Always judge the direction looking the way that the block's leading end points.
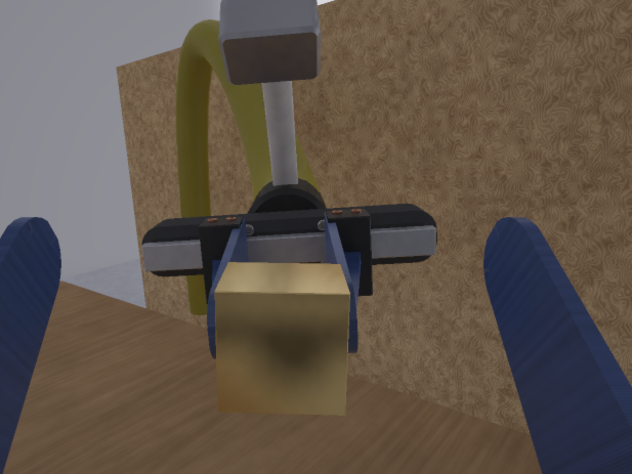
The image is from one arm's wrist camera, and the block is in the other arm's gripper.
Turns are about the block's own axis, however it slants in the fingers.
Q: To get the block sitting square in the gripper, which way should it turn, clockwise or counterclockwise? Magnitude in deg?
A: Clockwise, 4°
